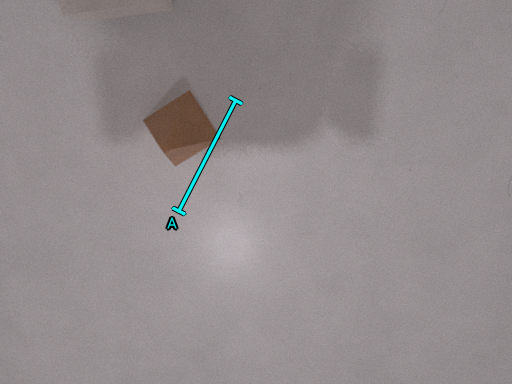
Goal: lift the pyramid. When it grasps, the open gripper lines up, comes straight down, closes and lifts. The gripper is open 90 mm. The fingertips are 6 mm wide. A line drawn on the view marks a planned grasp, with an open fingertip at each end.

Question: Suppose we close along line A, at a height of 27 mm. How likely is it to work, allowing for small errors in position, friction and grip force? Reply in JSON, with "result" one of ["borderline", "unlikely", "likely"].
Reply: {"result": "unlikely"}
